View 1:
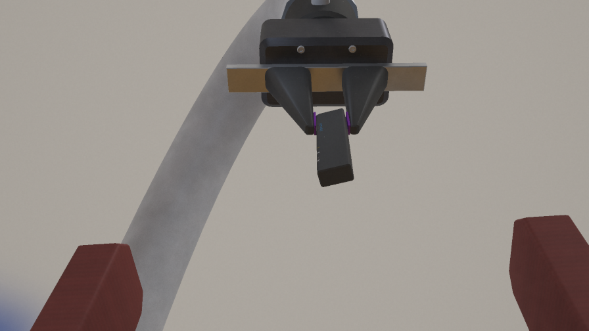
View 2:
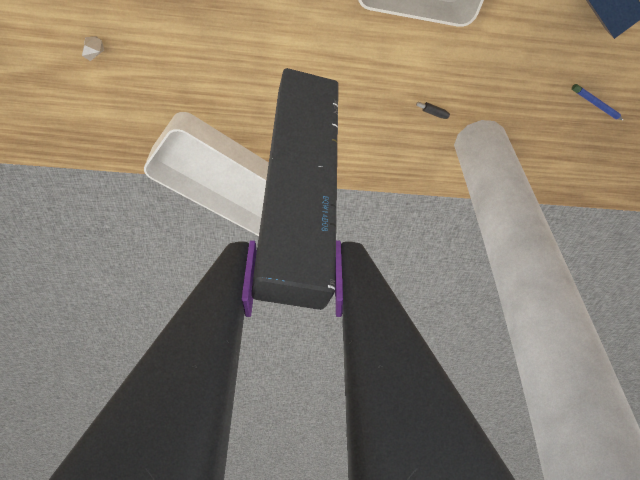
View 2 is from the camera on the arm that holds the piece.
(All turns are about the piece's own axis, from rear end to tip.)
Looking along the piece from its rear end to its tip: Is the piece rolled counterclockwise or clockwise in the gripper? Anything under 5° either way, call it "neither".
Clockwise
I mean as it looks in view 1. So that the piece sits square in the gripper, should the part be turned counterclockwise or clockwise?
Clockwise
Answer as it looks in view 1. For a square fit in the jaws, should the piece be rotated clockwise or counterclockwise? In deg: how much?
Clockwise, 15°
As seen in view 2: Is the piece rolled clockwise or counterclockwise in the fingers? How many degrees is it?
Clockwise, 15°
